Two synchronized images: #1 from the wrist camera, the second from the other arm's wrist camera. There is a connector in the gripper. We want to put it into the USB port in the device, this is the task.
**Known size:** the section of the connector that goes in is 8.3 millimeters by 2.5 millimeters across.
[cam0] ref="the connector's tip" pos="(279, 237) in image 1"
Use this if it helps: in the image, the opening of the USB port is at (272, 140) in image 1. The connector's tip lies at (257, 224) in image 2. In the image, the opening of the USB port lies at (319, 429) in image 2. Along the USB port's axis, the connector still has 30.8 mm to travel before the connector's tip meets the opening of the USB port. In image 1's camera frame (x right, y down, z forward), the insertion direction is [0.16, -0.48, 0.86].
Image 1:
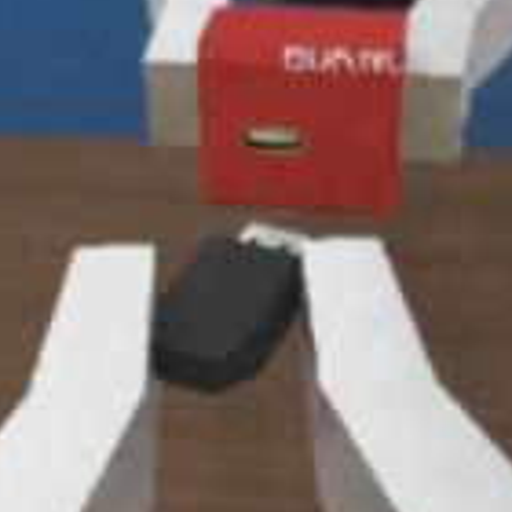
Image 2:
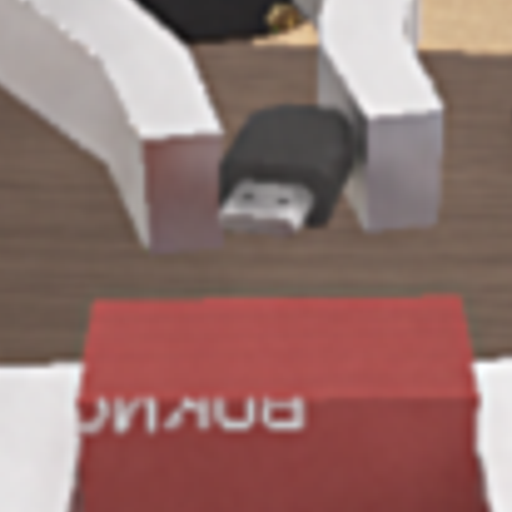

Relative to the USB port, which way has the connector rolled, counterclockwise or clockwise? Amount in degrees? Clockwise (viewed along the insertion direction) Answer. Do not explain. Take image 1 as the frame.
0°
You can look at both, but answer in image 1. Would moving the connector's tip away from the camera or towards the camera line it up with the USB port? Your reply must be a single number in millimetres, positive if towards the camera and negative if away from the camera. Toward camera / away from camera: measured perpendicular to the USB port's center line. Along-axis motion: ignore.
-5
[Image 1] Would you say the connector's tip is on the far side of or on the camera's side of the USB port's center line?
Camera's side
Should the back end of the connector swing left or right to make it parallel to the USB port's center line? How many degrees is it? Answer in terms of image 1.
13° right
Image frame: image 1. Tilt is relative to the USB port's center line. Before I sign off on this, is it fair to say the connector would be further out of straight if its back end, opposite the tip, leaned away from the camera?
Yes
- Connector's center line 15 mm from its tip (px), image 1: (228, 309)
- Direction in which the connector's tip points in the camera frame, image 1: [0.39, -0.46, 0.80]
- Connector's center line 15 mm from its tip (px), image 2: (290, 162)
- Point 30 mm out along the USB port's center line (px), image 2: (310, 258)
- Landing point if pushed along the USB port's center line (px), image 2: (256, 394)
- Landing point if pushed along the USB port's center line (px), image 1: (309, 120)
